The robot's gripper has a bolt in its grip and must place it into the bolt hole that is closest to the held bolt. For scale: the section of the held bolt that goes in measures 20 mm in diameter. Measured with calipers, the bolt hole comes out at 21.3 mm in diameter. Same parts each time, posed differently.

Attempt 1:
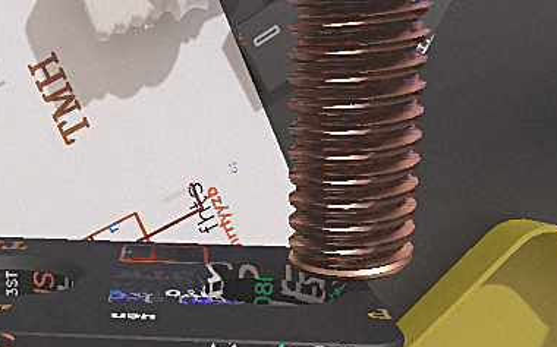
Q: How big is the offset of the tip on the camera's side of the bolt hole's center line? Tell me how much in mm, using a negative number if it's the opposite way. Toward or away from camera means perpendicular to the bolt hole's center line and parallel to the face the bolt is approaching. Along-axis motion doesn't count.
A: -6.4

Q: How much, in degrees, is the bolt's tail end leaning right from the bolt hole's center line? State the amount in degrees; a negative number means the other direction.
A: -5

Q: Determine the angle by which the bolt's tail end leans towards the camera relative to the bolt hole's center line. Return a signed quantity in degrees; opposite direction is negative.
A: 8

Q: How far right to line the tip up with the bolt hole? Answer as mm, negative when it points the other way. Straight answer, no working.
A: -12.5

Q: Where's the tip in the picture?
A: (349, 260)

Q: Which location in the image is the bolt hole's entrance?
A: (267, 282)

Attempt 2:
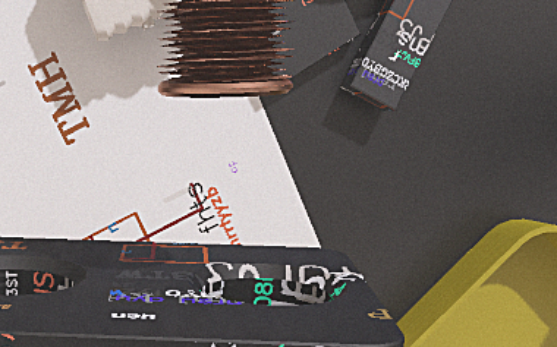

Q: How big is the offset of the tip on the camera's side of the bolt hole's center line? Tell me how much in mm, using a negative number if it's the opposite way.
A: 3.1

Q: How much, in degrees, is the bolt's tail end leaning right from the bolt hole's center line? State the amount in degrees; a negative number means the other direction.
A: -3

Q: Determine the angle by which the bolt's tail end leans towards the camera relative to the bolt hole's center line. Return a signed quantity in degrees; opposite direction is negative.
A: 0

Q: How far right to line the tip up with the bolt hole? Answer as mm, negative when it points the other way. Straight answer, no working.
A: 8.5

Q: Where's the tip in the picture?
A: (224, 93)

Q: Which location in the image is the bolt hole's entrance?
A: (267, 282)

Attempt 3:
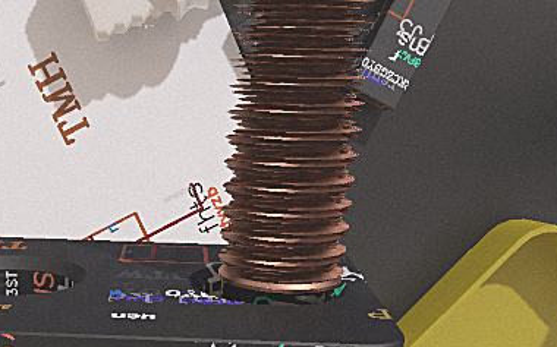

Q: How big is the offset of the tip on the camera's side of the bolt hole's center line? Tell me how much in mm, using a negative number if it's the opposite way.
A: 0.4

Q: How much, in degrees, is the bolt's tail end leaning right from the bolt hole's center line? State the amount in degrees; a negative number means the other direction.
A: 0

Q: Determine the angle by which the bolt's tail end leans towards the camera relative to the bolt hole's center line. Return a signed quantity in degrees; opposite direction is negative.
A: 0

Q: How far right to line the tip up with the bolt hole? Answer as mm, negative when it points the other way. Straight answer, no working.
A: -1.8

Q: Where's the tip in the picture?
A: (278, 280)

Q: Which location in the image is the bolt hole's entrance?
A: (267, 282)

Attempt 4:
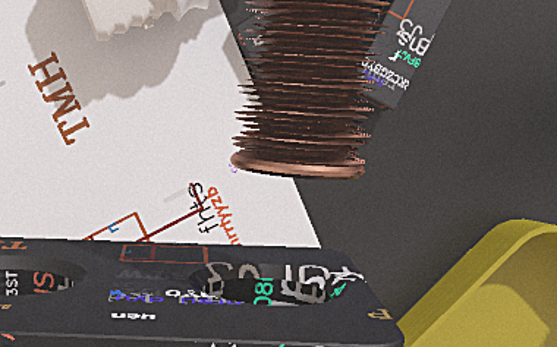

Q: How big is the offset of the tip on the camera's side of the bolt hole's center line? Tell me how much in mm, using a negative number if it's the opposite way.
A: 5.2

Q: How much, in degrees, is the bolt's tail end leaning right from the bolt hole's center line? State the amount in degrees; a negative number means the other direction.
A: 2

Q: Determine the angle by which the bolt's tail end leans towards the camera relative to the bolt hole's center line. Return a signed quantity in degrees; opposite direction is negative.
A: -2

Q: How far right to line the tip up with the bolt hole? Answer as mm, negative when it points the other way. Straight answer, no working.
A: -2.7

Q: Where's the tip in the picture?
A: (295, 170)

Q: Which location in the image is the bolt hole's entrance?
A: (267, 282)

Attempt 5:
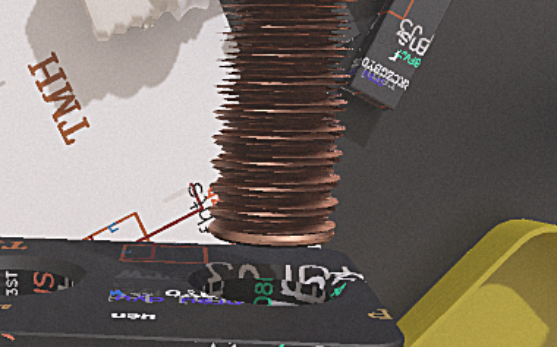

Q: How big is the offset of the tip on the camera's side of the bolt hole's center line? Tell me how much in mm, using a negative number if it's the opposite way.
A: 0.6

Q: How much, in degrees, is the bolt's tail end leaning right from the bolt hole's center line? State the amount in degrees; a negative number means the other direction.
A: 0

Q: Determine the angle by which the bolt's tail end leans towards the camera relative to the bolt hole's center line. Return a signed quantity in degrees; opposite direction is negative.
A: 0

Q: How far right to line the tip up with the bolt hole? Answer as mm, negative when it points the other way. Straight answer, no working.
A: 0.2

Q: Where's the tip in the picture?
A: (270, 235)

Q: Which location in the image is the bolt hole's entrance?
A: (267, 282)

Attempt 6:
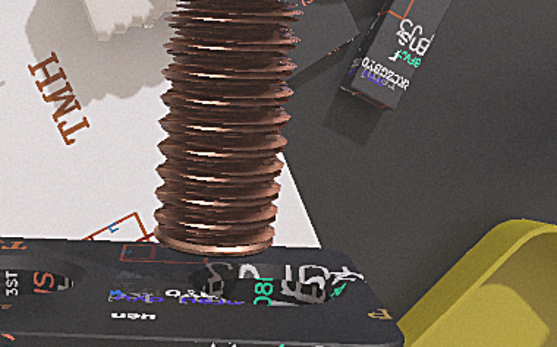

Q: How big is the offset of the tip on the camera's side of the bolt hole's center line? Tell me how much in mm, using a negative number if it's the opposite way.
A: -3.2

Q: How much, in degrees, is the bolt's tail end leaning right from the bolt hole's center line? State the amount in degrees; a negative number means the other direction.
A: 2

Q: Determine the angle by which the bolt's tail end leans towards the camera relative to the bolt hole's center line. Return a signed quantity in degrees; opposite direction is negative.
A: 5

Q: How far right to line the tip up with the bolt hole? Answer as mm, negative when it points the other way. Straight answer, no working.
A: 9.1

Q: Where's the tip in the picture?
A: (212, 240)

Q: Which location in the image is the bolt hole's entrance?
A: (267, 282)
